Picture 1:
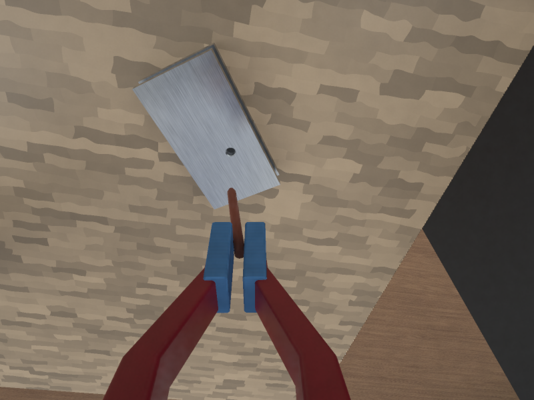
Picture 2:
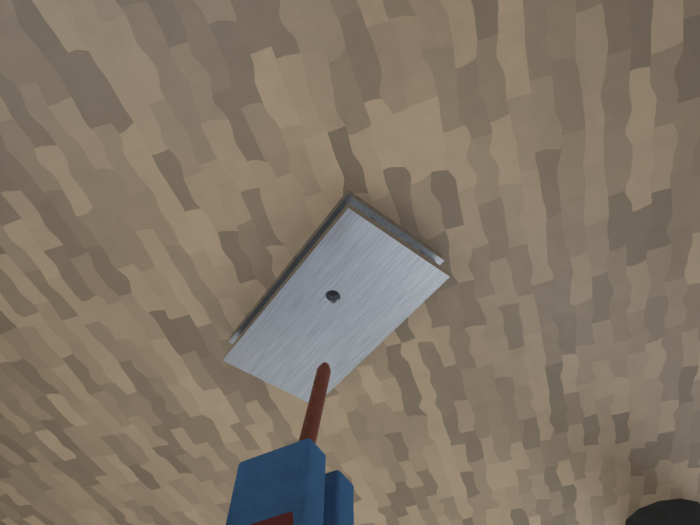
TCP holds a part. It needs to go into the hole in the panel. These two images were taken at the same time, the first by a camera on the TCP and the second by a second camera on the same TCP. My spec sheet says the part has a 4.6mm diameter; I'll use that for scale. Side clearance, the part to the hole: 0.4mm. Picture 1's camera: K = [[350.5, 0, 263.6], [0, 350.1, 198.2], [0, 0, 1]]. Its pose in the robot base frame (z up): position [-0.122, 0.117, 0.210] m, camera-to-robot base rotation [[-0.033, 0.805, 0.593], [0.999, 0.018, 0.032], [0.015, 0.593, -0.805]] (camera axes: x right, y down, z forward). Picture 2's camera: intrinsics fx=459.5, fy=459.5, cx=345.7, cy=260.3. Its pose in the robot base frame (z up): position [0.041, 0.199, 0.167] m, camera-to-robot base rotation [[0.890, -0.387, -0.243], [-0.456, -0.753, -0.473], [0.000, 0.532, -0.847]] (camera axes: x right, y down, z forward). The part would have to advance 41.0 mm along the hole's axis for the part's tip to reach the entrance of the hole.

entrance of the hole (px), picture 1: (230, 152)
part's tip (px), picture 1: (231, 189)
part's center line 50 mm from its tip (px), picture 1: (239, 253)
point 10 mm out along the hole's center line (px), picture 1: (229, 160)
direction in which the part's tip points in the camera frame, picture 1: [-0.15, -0.54, 0.83]
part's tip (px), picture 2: (325, 365)
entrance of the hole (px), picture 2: (332, 296)
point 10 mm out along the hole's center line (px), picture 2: (331, 312)
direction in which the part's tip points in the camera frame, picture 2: [0.11, -0.45, 0.89]
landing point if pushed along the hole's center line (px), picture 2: (329, 291)
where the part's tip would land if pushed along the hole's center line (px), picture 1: (235, 152)
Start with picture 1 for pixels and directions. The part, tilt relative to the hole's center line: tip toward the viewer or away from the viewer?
away
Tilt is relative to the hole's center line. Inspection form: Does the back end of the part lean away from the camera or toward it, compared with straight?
The back end leans 4° toward the camera.
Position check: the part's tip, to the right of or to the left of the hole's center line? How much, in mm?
right, 2.8 mm
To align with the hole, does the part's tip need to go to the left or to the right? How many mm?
left, 2.8 mm
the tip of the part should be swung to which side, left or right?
right
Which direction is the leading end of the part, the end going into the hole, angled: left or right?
left
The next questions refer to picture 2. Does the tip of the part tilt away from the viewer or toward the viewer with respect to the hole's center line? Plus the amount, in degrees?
away, 5 degrees
